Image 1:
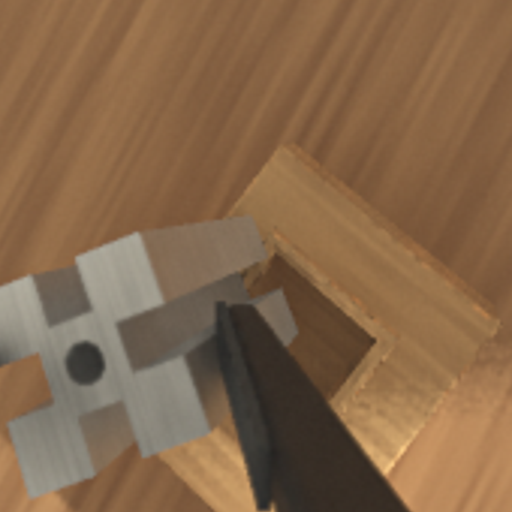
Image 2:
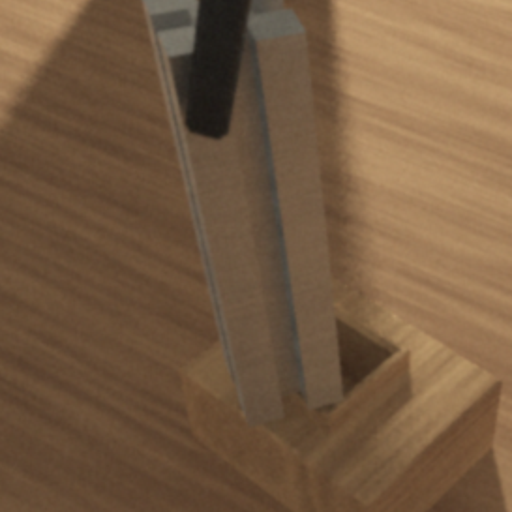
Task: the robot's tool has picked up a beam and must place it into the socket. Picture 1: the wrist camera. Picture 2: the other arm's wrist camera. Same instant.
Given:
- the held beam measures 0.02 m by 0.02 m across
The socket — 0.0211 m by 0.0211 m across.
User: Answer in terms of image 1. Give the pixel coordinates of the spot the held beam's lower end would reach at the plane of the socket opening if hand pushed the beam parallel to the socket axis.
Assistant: (223,291)

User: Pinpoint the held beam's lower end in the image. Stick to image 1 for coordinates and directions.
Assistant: (220,293)

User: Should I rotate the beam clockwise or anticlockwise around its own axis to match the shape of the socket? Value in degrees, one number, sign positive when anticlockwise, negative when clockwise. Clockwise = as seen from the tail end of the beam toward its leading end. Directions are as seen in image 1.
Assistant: 28.8

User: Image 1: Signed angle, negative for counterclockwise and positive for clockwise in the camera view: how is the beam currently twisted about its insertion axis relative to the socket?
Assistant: 28.8°

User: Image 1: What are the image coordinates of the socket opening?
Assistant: (286,346)

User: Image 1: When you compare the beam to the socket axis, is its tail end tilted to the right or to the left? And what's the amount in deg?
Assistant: right, 0.3°

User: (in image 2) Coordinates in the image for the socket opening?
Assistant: (326,352)

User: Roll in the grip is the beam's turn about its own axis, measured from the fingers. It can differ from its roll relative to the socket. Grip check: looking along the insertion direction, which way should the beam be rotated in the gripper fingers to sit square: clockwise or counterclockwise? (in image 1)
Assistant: Clockwise

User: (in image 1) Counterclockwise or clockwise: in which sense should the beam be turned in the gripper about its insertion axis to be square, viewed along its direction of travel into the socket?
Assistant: Clockwise

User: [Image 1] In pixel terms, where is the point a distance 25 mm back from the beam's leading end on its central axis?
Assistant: (192,308)

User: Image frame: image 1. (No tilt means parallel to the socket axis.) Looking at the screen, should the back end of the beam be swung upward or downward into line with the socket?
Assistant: downward

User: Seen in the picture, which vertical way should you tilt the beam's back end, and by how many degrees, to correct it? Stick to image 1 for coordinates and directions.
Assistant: Down, 2.5°

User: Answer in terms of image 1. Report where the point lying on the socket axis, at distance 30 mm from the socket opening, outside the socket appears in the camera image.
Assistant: (261,383)

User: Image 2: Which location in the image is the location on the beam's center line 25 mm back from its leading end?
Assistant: (268,292)

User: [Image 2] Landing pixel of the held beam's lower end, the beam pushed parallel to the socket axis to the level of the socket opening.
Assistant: (283,387)

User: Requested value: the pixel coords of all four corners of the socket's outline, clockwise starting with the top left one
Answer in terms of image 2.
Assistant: (257,355), (324,305), (394,350), (328,403)

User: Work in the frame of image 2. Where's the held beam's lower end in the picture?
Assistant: (283,380)

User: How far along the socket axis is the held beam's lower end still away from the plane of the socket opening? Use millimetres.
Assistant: 2.2 mm

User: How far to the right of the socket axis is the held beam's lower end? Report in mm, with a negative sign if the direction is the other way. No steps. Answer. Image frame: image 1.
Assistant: -10.5

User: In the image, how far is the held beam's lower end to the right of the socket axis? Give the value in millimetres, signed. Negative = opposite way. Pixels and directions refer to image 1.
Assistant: -10.5

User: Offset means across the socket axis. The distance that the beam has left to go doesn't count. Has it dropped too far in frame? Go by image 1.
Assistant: No

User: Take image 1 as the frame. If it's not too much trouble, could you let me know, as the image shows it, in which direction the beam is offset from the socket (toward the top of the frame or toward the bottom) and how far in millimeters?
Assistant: Toward the top of the frame, 8.2 mm
